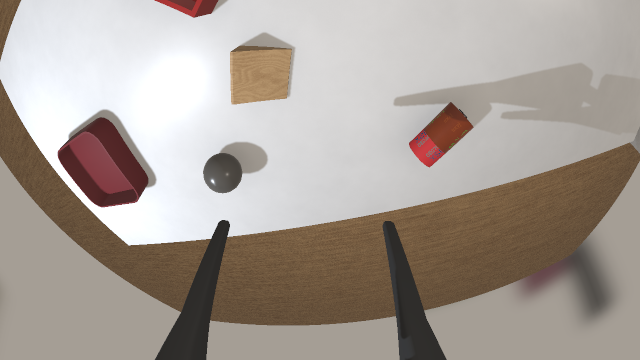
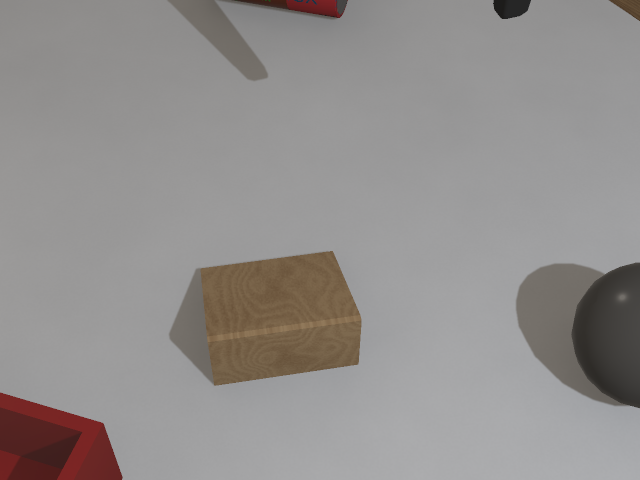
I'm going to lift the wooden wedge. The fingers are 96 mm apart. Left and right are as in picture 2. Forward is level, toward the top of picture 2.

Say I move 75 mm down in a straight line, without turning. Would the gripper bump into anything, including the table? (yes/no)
no
